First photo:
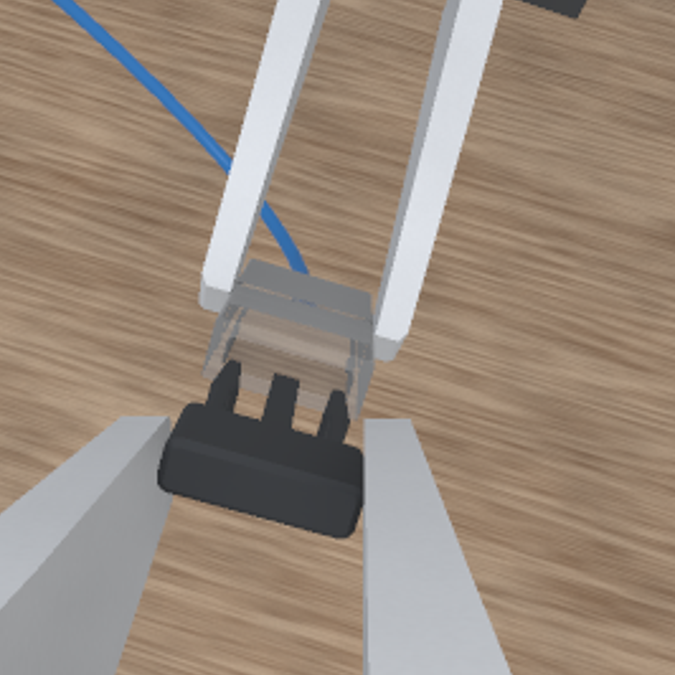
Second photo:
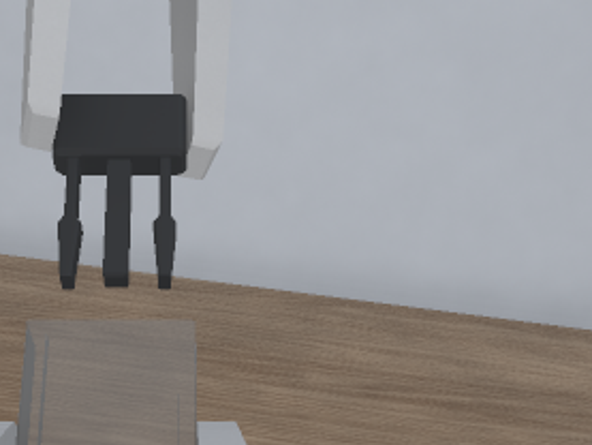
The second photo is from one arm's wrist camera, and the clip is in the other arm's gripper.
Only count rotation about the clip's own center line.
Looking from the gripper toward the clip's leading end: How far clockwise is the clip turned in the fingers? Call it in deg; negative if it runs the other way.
16
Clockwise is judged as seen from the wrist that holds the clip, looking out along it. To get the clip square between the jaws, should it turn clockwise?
No
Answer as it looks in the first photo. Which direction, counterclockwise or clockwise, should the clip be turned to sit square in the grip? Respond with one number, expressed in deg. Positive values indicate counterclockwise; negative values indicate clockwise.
16
